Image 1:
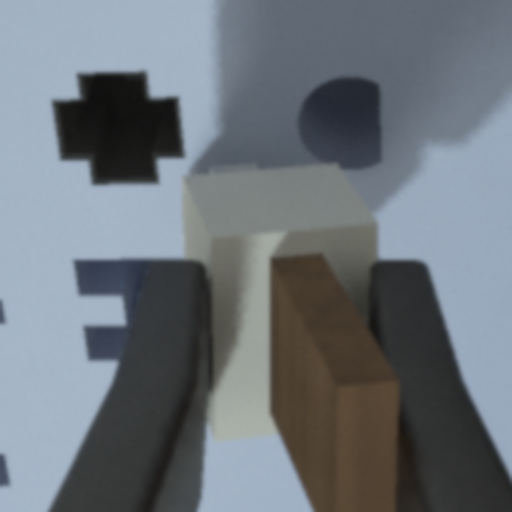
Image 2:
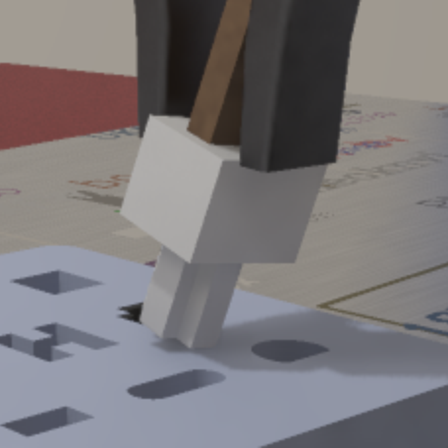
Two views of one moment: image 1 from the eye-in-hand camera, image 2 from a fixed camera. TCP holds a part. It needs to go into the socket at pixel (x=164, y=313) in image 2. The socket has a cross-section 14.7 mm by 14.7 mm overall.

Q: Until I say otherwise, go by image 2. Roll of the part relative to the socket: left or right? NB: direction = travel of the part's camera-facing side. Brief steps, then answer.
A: Across its tip, its midline runs from (154, 311) to (201, 347)
Matched to the socket, that would run from (152, 311) to (203, 347)
So it's rolled about 4° left
So: left
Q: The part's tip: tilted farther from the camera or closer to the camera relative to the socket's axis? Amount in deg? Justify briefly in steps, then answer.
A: If it were straight, the part would be seen about 74° from end-on
It's seen about 68° from end-on
Its tail end leans 74 - 68 = 6° closer to the camera, so its tip points farther from the camera
So: farther, 6 deg
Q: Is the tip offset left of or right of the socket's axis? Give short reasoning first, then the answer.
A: Tip at (177, 329), socket at (164, 313)
Gap along the axis ≈ 2.2 mm
Pushed straight in, it lands at (177, 342)
Its miss has a component of 13.3 px right
Scale that way ≈ 5.8 px/mm
Offset = 13.3 / 5.8 = 2.3 mm
So: right
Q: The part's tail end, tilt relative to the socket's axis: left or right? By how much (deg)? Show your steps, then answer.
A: Tip at (177, 329)
30 mm back along its center line: (229, 168)
If it were straight, that would be at (174, 155)
The difference has a component of 53.9 px right
At about 6.1 px/mm, that's 53.9 / 6.1 = 8.8 mm
Its tail end leans asin(8.8 / 30) = 17° that way, so its tip points left
So: right, 17 deg
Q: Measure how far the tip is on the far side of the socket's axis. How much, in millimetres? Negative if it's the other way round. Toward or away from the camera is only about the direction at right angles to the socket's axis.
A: -17.2
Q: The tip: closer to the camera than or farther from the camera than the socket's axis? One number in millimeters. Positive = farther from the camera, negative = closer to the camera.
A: -17.2
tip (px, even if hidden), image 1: (232, 211)
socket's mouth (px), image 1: (118, 129)
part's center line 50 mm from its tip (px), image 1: (328, 399)
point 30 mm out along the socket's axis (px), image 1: (78, 259)
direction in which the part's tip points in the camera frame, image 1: [-0.22, -0.40, 0.89]
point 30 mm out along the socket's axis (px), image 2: (161, 150)
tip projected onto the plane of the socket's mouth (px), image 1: (233, 202)
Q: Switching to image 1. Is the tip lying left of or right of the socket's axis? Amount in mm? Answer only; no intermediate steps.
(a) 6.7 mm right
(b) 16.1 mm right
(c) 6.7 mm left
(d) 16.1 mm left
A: b
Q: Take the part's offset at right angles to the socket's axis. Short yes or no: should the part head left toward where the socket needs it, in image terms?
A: Yes
